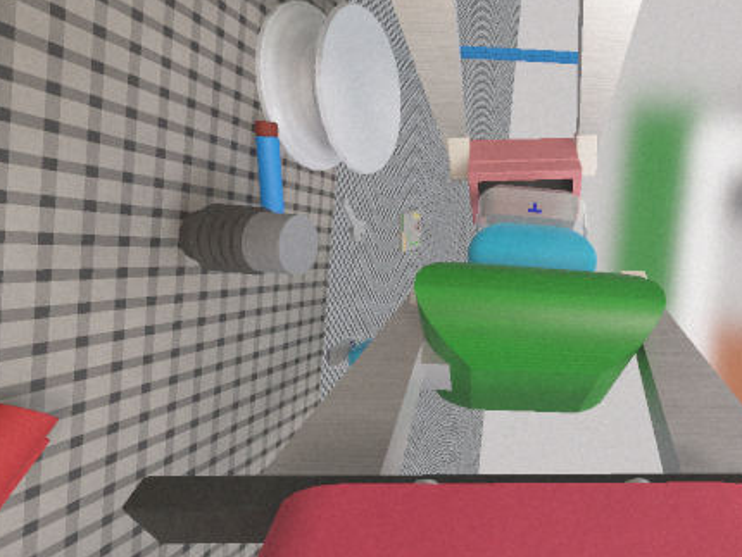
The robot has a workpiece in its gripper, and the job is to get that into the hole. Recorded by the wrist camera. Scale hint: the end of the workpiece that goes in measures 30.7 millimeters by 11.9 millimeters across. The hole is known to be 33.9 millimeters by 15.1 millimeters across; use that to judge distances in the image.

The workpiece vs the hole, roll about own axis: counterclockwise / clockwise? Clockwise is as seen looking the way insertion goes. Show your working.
Across its tip, its midline runs from [499, 194] to [564, 199]
Matched to the hole, that would run from [499, 196] to [564, 197]
So it's rolled about 6° clockwise
Answer: Clockwise
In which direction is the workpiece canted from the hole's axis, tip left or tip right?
Right
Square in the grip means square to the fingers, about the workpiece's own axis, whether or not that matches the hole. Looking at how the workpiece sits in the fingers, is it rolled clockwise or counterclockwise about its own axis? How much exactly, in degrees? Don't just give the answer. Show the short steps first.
Across its tip, its midline runs from [499, 194] to [564, 199]
Square in the fingers, that would run from [499, 196] to [564, 197]
So it's rolled about 6° clockwise
Answer: Clockwise, 6°
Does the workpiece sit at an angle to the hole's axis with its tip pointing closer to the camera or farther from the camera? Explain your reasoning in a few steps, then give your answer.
If it were straight, the workpiece would be seen about 32° from end-on
It's seen about 45° from end-on
Its back end leans 45 - 32 = 13° farther from the camera, so its tip points closer to the camera
Answer: Closer
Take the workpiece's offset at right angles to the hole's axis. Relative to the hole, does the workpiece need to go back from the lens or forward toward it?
Back from the lens, 2.1 mm.
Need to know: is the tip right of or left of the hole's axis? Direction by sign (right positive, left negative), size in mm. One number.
2.2
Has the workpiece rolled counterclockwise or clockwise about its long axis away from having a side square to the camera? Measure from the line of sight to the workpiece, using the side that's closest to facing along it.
Clockwise
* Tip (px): [532, 196]
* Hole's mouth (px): [526, 198]
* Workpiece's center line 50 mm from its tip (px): [531, 319]
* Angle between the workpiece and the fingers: 18°
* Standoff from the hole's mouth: 2.9 mm
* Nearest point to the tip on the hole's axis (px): [526, 202]
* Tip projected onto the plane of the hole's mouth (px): [531, 192]
